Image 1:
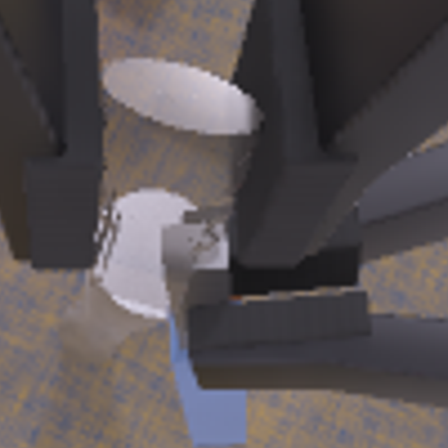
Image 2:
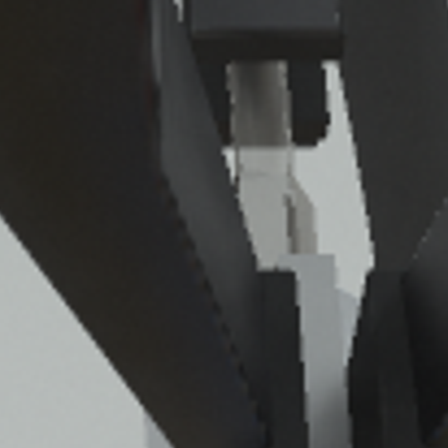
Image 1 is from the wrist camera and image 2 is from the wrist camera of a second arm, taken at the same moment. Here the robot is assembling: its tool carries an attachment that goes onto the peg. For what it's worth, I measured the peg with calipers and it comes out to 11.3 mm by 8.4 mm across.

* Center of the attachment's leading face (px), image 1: (143, 268)
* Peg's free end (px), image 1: (194, 246)
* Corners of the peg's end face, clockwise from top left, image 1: (160, 226), (225, 220), (229, 267), (162, 272)
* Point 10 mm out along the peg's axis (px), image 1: (191, 225)
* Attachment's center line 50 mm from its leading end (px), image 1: (172, 138)
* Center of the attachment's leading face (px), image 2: (272, 286)
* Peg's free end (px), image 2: (303, 272)
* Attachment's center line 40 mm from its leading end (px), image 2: (258, 74)
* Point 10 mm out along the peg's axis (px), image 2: (299, 218)
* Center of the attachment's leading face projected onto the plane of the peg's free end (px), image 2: (273, 300)
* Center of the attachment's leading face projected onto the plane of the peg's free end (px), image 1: (145, 273)

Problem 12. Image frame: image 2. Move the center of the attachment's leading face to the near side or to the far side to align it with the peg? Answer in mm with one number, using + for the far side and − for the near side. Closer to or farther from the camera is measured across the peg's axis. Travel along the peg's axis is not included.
-8.2

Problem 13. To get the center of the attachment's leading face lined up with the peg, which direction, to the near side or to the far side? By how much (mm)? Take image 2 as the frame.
Near side, 8.2 mm

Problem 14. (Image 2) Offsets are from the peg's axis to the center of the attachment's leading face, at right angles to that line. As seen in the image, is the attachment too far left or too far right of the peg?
Too far left

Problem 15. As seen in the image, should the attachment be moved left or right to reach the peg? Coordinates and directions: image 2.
Right

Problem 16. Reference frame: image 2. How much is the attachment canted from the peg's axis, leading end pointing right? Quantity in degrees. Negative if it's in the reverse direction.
-0.4

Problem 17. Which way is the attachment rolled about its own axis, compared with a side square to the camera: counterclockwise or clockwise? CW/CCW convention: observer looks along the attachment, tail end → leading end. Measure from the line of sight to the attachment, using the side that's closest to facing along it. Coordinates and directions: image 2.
Clockwise

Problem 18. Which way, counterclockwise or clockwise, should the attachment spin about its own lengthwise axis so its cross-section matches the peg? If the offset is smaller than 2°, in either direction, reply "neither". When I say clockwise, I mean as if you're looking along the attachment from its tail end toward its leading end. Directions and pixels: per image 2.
Counterclockwise

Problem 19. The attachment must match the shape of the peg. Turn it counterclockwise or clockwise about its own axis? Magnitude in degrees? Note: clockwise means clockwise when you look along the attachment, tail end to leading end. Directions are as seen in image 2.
Counterclockwise, 19.5°

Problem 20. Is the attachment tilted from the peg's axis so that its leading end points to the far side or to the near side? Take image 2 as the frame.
Far side

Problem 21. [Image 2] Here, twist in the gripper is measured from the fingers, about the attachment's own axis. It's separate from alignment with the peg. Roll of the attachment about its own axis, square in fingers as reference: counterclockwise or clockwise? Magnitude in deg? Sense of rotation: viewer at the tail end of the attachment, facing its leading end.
Clockwise, 19.5°
